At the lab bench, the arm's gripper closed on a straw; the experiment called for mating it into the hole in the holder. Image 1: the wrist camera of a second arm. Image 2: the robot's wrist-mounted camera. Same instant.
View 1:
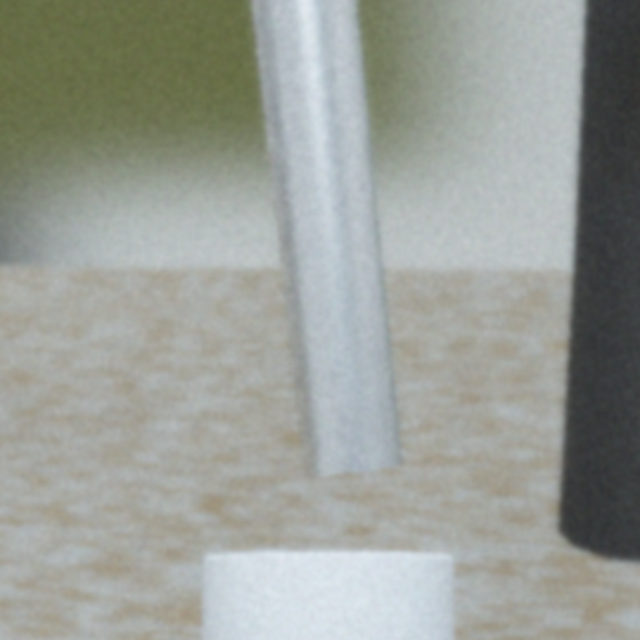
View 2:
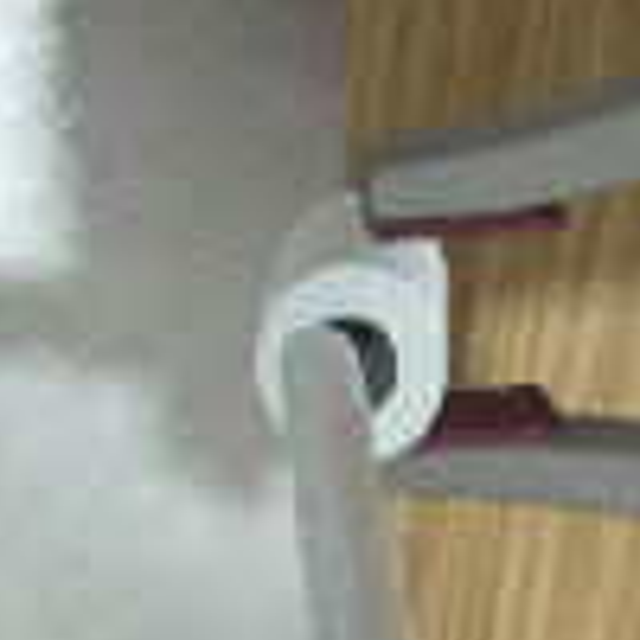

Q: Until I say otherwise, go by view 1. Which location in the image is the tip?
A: (353, 470)

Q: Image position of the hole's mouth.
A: (327, 555)

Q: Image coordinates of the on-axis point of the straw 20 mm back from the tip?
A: (329, 245)

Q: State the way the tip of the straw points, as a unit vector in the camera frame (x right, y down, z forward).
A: [0.12, 0.99, 0.12]

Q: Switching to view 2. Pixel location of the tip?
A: (319, 366)

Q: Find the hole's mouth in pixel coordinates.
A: (349, 368)

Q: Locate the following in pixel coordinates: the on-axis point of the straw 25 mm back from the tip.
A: (334, 466)

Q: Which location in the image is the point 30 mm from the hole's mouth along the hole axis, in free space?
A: (336, 455)

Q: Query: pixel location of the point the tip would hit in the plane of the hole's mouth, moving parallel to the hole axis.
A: (322, 346)

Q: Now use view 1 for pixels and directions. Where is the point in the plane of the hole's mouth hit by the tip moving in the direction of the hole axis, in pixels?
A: (353, 556)

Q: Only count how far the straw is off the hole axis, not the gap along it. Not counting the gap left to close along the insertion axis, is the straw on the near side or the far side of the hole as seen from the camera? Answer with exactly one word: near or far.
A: far

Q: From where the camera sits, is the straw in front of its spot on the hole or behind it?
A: behind

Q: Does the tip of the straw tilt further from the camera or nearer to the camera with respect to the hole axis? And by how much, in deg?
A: 7° further

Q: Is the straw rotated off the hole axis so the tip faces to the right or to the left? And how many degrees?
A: 6° right

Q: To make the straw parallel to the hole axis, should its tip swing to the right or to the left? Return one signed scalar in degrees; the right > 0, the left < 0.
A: -6

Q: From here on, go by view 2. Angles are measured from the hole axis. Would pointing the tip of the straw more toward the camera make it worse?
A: Yes

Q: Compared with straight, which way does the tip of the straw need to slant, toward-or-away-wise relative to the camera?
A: Away from the camera

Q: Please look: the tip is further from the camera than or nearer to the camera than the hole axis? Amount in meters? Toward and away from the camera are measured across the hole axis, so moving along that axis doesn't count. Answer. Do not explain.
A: 0.0017 m nearer

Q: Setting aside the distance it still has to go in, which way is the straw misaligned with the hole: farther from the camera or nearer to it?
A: Nearer
